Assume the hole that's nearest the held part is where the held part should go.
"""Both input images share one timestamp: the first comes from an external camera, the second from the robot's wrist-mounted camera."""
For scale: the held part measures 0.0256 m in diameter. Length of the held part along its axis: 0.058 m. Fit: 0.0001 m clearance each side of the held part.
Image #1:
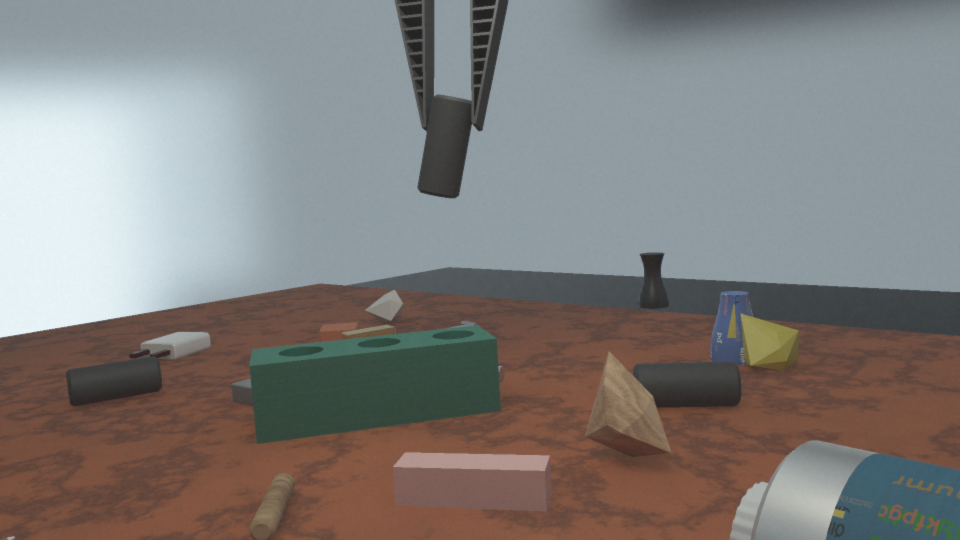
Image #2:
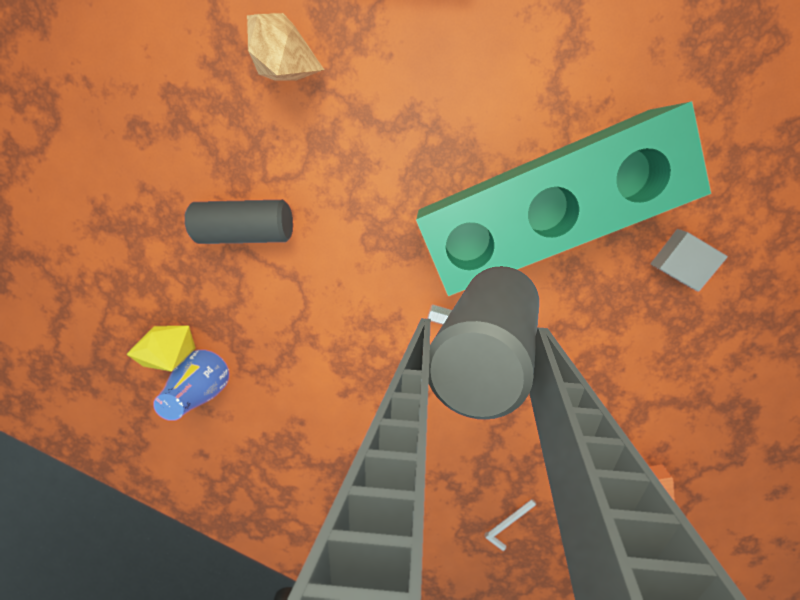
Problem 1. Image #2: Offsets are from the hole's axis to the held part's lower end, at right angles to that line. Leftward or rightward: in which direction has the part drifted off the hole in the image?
Rightward
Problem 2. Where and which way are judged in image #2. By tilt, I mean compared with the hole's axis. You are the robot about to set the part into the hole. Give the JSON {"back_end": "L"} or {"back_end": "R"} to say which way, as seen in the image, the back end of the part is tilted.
{"back_end": "L"}
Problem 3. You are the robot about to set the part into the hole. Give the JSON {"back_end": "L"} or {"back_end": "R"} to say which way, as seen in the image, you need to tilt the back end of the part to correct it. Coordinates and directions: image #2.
{"back_end": "R"}
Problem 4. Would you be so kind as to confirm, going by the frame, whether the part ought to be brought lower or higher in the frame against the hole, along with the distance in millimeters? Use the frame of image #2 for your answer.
Higher, 1.4 mm
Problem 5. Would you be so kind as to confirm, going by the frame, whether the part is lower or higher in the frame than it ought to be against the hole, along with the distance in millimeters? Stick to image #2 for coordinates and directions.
Lower, 1.4 mm
